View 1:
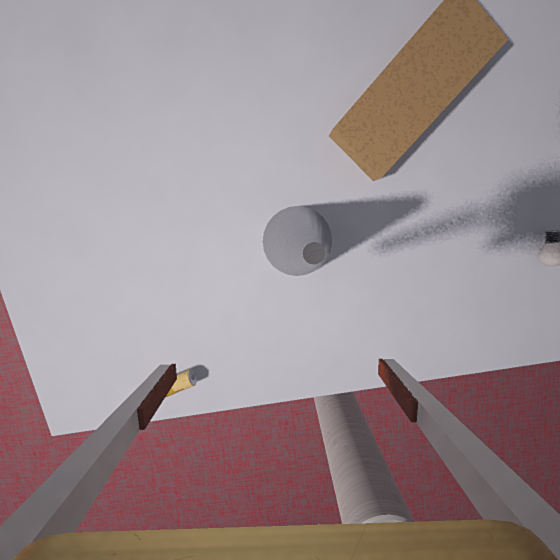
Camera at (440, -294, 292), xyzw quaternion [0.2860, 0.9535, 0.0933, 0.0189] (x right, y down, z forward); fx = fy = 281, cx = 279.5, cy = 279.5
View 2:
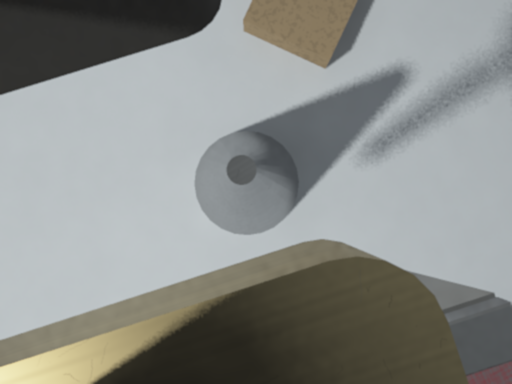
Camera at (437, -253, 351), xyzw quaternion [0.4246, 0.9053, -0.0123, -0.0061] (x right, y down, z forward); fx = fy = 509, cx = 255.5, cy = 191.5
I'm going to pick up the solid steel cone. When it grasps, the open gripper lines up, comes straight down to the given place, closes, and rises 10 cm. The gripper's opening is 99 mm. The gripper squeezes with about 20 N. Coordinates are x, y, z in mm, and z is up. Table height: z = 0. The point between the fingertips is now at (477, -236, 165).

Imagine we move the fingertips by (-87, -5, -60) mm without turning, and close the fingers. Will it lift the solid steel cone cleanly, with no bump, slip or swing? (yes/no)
no

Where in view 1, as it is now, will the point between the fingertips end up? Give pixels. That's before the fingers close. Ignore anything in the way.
(381, 251)

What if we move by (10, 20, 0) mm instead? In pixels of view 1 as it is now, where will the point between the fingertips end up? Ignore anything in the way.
(282, 408)

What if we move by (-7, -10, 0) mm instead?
(279, 344)

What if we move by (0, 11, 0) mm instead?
(289, 384)

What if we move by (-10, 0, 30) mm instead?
(301, 393)

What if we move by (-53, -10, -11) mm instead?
(354, 289)

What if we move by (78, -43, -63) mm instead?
(151, 334)

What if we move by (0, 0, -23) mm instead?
(277, 348)

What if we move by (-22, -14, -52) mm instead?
(293, 295)
